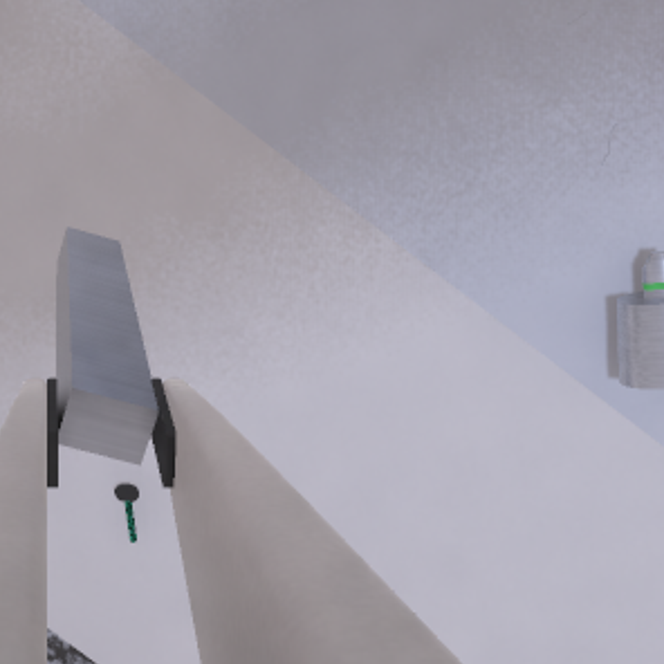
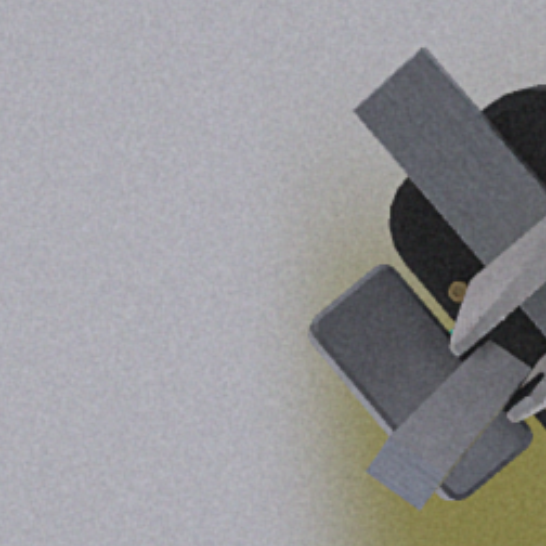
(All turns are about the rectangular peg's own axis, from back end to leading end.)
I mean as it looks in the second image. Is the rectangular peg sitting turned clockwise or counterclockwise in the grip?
counterclockwise
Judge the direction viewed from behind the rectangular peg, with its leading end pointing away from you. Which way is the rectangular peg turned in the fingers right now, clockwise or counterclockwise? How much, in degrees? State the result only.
clockwise, 15.4 degrees
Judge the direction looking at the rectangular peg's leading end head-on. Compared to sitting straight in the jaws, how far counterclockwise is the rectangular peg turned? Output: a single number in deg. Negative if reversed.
15.4
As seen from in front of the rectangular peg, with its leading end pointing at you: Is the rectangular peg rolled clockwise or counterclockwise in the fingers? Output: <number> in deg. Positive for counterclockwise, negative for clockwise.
15.4
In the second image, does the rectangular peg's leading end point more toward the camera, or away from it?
toward
